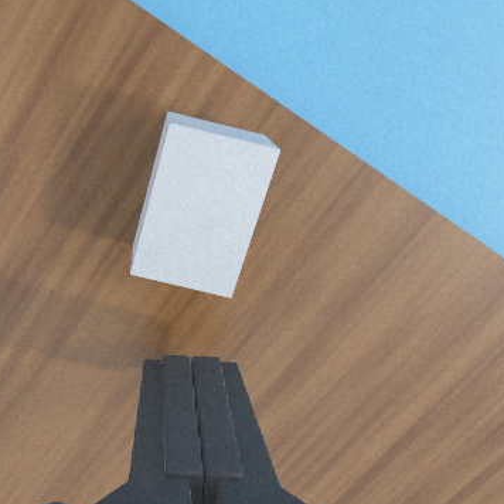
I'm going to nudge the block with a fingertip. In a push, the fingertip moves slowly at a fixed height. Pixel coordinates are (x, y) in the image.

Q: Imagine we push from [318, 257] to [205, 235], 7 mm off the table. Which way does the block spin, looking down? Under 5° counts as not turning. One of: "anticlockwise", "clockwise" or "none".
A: clockwise
